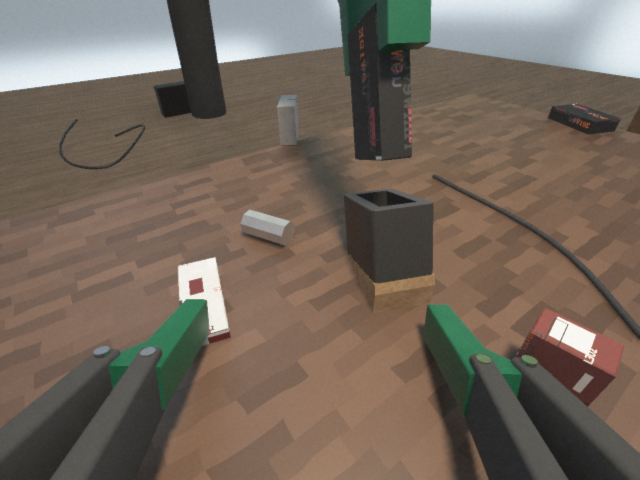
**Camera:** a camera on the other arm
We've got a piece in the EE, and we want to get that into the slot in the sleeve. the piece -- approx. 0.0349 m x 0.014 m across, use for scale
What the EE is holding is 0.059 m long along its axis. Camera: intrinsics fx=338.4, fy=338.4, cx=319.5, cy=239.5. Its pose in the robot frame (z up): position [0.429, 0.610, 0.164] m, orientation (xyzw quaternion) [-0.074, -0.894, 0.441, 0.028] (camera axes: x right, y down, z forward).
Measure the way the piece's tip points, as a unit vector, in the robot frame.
[-0.02, 0.38, -0.92]
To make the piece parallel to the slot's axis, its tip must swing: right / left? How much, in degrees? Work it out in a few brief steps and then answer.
Tip at (381, 158)
50 mm back along its center line: (375, 41)
If it were straight, that would be at (377, 40)
The difference has a component of 1.3 px left
At about 2.36 px/mm, that's 1.3 / 2.36 = 0.6 mm
Its back end leans asin(0.6 / 50) = 1° that way, so its tip points right
Answer: 1° left
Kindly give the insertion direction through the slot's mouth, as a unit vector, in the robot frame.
[-0.02, 0.35, -0.93]
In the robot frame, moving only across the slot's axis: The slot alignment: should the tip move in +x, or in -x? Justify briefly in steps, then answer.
Move right ≈ 0.5 mm, along [-0.95, 0.28, 0.12]
Move away from the camera ≈ 14.9 mm, along [-0.31, -0.89, -0.33]
x: 0.5 × -0.95 + 14.9 × -0.31 = -5.1 mm
Answer: -x
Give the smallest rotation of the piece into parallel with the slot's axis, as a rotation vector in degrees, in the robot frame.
[-2, 0, 0]
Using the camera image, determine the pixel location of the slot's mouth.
(383, 197)
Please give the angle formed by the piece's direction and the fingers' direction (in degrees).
0
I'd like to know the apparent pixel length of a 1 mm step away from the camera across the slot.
0.3
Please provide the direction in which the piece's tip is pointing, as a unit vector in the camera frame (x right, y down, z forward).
[0.09, 0.96, 0.26]
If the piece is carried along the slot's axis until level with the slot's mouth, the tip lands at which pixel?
(382, 203)
